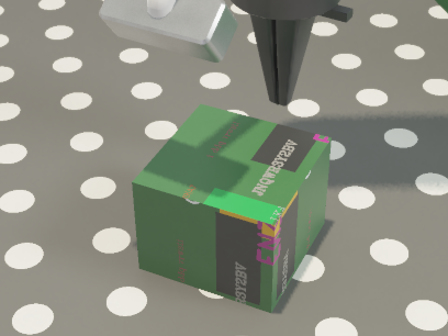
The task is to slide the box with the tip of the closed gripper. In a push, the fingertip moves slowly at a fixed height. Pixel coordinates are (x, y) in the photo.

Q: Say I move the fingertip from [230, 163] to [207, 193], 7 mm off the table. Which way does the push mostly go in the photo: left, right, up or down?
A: down

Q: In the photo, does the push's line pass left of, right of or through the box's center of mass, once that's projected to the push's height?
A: Left of it

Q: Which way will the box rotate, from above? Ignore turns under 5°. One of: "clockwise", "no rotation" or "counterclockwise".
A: counterclockwise
